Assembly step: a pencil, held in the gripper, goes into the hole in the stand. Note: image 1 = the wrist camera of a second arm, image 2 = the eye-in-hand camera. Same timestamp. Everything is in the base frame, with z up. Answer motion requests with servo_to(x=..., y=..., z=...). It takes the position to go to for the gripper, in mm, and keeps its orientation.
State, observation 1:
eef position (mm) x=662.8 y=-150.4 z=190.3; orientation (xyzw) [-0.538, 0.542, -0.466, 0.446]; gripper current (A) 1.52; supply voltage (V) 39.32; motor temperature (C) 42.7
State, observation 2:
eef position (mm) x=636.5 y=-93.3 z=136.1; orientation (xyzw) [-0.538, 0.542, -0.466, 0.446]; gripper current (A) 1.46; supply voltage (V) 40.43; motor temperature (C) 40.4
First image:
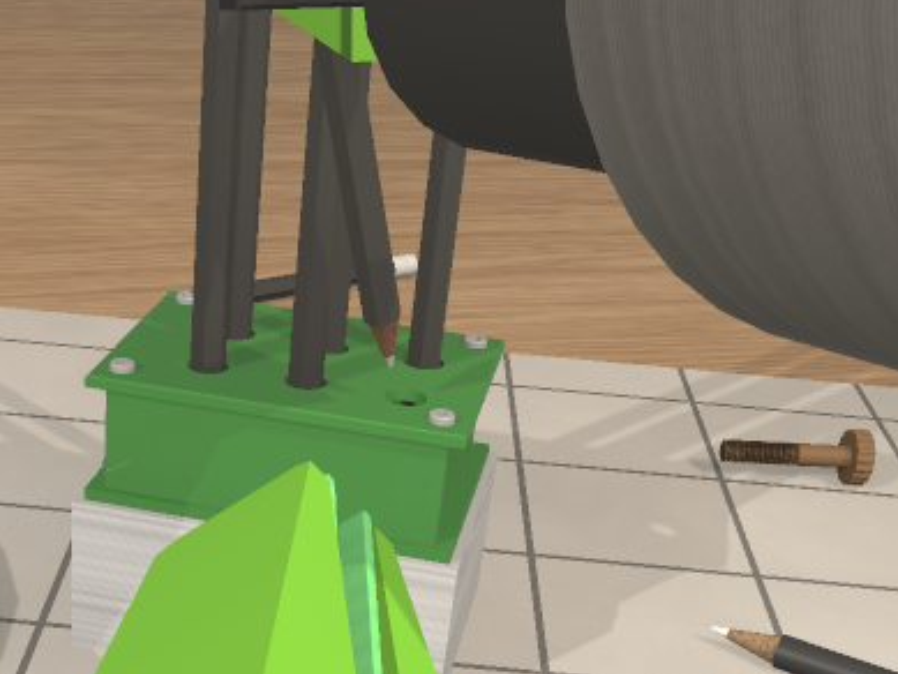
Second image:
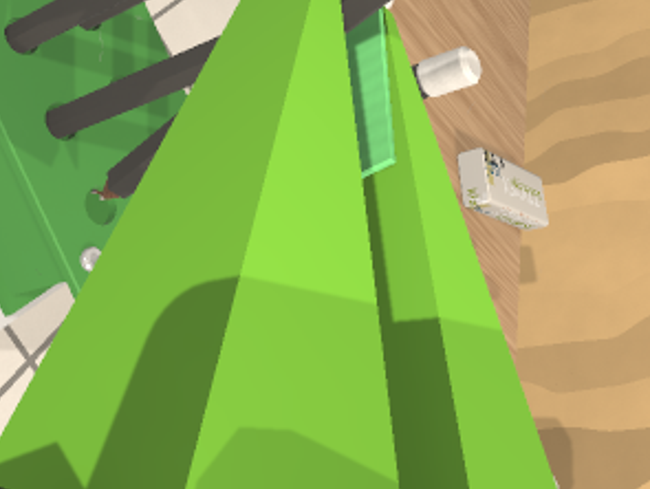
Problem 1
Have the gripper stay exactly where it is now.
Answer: servo_to(x=636.5, y=-93.3, z=136.1)
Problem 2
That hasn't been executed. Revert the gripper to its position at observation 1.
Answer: servo_to(x=662.8, y=-150.4, z=190.3)
